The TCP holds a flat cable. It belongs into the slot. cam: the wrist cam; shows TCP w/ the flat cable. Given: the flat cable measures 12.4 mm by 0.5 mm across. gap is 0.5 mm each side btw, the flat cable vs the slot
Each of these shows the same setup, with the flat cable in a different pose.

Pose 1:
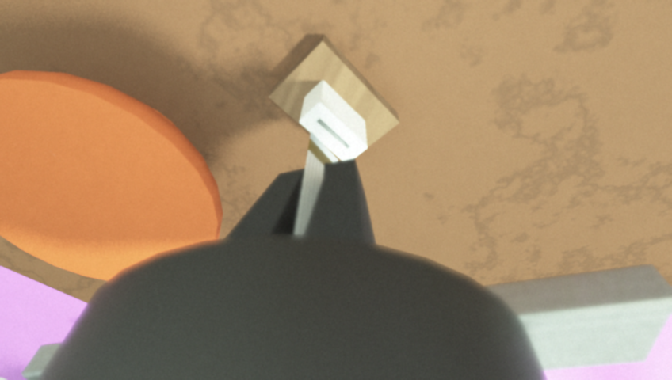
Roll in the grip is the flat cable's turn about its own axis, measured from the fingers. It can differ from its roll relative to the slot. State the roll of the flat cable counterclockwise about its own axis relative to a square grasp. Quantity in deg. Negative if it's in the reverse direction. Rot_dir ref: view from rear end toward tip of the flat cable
23

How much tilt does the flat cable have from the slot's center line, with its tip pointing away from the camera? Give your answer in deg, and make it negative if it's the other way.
0

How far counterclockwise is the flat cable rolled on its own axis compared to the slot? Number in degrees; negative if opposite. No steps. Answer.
-6

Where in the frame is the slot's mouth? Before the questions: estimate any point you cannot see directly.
(334, 134)

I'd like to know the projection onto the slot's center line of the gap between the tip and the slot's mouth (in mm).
3 mm

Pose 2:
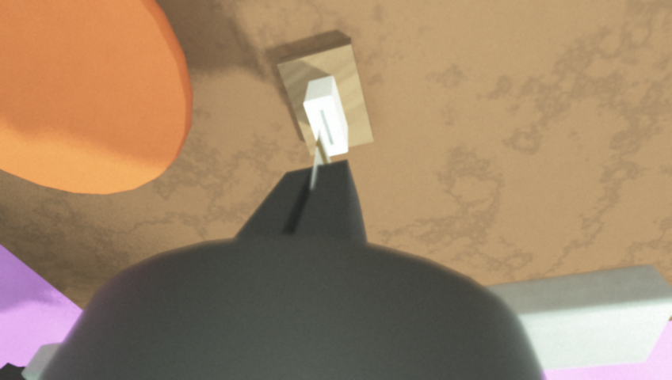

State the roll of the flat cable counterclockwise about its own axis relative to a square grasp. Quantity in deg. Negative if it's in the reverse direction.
0

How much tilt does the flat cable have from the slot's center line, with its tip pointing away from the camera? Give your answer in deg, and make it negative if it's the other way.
0

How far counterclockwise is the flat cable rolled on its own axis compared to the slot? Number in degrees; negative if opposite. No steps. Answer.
0

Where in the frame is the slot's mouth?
(326, 128)

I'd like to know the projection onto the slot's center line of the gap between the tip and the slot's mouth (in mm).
11 mm

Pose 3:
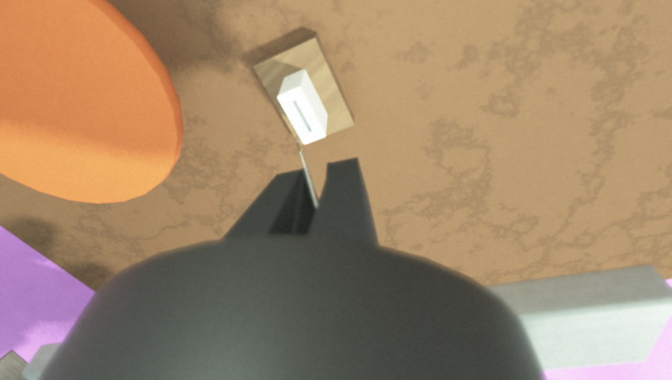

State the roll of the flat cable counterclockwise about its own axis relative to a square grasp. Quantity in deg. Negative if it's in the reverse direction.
0

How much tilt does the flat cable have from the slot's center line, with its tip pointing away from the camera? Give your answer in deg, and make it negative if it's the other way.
9

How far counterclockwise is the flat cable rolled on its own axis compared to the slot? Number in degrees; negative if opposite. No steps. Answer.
-9

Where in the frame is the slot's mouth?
(302, 117)

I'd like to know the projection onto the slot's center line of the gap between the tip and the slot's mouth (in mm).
24 mm

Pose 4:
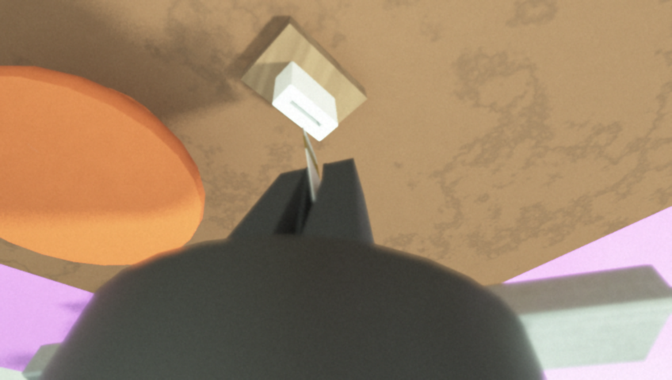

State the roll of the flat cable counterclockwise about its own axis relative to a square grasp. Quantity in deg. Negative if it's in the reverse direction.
0

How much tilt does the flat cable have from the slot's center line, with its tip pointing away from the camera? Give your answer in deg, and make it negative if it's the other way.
-1

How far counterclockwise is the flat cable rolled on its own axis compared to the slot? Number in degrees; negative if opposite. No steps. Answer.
-29

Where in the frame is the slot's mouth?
(306, 114)

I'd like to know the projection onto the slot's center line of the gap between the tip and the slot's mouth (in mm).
14 mm

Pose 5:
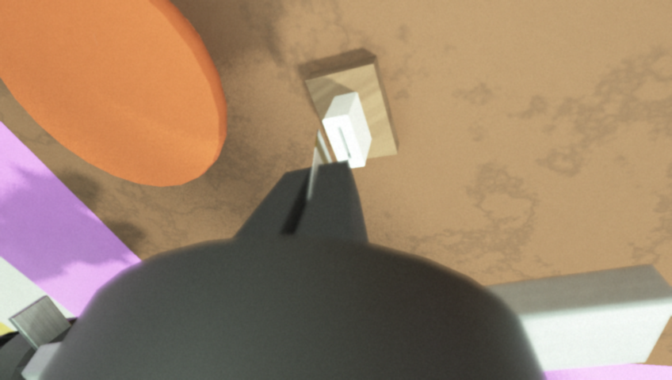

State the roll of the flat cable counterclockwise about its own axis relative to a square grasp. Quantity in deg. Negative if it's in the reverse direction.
3

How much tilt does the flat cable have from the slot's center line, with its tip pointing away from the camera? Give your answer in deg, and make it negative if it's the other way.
7

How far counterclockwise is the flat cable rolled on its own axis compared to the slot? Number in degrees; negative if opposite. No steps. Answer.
0

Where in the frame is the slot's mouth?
(344, 143)

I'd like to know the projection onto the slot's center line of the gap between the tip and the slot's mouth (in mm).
15 mm

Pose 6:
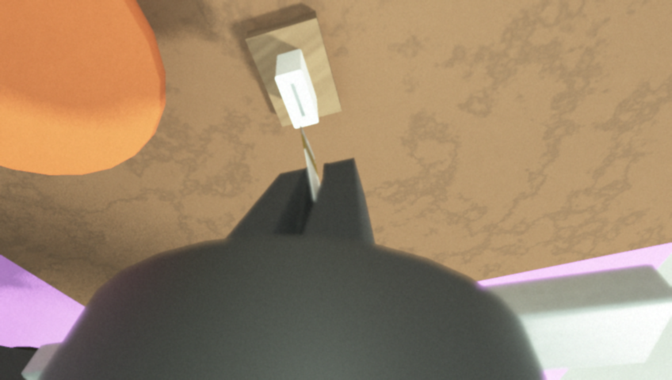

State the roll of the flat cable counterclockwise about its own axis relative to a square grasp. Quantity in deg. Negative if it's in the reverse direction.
-1

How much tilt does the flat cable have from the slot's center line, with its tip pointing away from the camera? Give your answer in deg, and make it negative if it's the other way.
-4

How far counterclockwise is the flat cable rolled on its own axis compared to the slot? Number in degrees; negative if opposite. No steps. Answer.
1

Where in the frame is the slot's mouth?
(297, 100)

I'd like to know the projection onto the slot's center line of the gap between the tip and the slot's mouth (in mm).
24 mm

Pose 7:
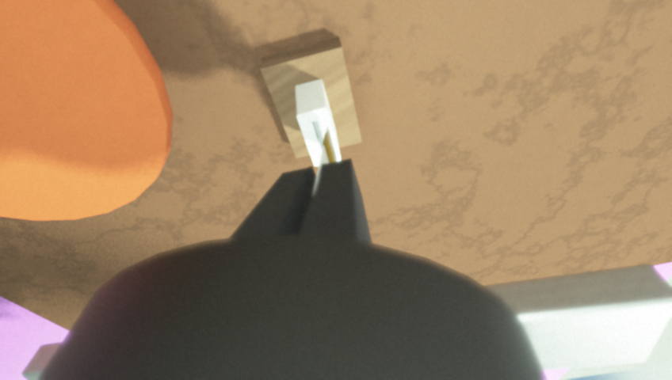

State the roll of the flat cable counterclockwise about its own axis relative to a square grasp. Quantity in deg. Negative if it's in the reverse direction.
-3

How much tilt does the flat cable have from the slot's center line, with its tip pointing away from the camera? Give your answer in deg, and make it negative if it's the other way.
4

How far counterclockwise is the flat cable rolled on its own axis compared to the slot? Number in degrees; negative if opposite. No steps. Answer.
0

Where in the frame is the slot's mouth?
(320, 139)

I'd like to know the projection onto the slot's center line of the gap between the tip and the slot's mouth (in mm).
4 mm

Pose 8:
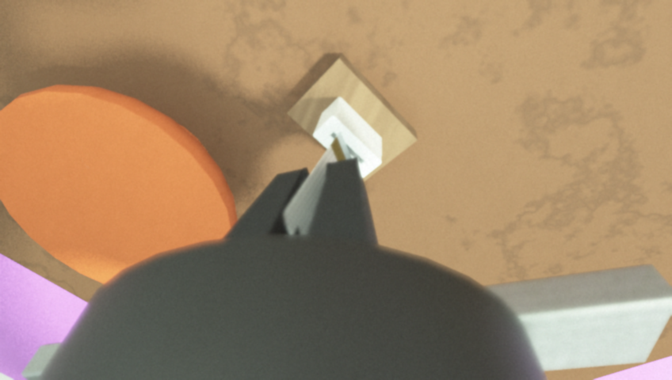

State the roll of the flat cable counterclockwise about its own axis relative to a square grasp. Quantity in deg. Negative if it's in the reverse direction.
7

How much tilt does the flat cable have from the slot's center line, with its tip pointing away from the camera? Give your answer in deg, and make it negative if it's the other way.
-2

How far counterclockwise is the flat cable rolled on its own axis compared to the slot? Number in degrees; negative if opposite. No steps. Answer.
-24

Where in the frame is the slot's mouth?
(347, 148)

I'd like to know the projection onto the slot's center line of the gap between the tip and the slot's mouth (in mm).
1 mm
